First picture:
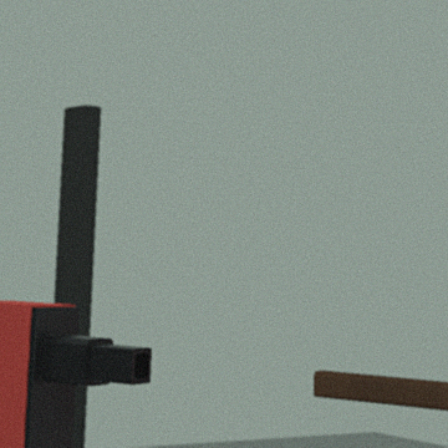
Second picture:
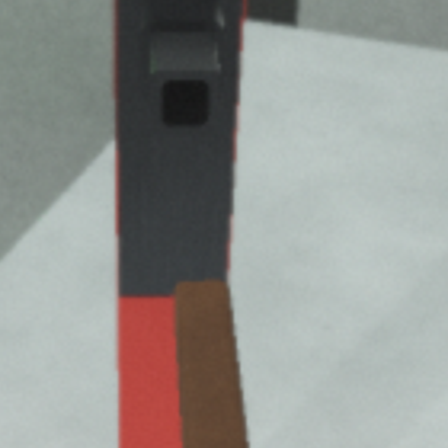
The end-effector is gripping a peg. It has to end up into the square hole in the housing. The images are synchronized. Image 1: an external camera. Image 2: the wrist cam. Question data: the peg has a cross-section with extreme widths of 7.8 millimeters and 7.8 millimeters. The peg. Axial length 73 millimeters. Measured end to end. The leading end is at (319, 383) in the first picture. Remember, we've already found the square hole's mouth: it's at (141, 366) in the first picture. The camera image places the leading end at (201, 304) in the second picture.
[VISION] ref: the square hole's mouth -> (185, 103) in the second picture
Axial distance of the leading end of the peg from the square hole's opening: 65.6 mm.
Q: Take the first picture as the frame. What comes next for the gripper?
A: It's lined up and straight, so slide it straight in.
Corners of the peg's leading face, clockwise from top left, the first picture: (313, 371), (324, 369), (324, 395), (313, 397)
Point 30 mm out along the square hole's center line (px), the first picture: (218, 373)
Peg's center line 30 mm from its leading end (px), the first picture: (411, 392)
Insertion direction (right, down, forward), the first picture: [-0.85, 0.04, 0.53]
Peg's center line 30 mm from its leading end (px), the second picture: (214, 437)
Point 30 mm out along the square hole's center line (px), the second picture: (191, 184)
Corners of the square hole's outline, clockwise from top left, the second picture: (161, 79), (210, 79), (208, 126), (160, 126)
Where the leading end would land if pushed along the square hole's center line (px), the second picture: (186, 103)
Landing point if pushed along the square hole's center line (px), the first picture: (141, 366)
